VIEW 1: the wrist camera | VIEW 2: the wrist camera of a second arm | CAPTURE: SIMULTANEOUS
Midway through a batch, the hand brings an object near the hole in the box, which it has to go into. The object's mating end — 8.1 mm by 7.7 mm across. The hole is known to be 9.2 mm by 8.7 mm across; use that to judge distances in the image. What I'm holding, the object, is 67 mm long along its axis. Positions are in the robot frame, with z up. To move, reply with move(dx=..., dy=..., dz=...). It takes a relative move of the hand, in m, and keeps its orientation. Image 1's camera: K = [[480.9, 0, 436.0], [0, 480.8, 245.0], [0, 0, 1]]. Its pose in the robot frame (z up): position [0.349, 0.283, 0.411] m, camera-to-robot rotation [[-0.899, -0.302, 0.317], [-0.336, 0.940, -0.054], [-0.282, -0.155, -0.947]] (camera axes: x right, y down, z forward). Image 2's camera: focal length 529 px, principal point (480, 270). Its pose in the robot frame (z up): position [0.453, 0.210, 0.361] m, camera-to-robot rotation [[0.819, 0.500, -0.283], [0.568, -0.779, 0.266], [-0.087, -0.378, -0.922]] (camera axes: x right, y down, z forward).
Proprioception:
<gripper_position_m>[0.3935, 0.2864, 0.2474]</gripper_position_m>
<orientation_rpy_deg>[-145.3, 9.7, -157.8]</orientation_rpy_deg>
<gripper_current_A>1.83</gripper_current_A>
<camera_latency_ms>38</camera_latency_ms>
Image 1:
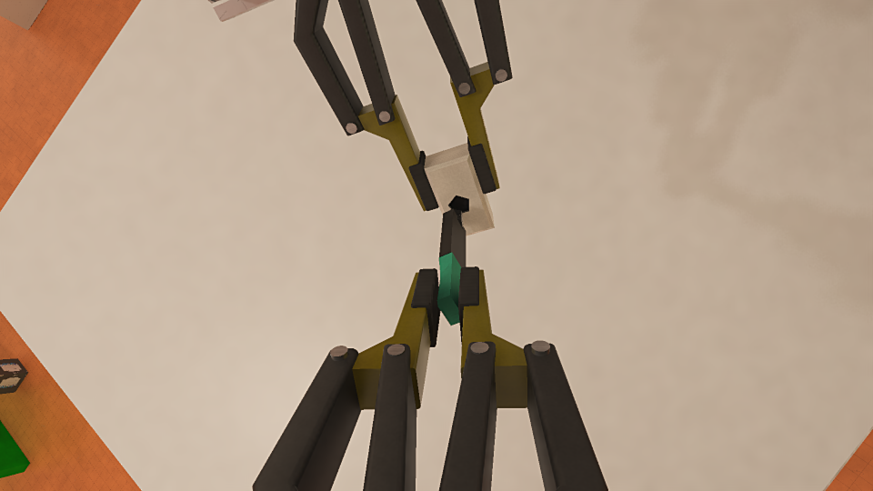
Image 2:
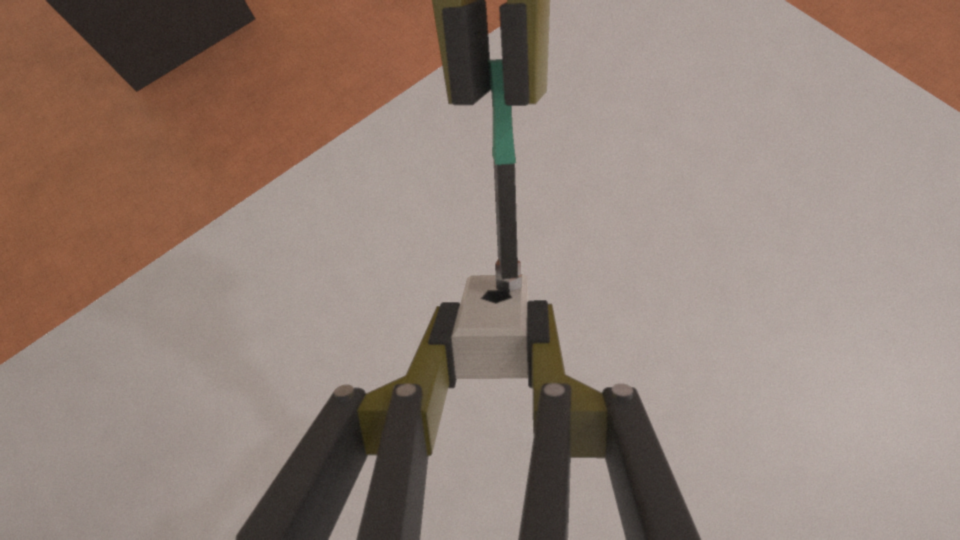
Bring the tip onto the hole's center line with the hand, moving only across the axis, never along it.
move(dx=-0.0014, dy=-0.0044, dz=0.0027)
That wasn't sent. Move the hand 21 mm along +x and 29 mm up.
move(dx=0.0210, dy=0.0000, dz=0.0290)
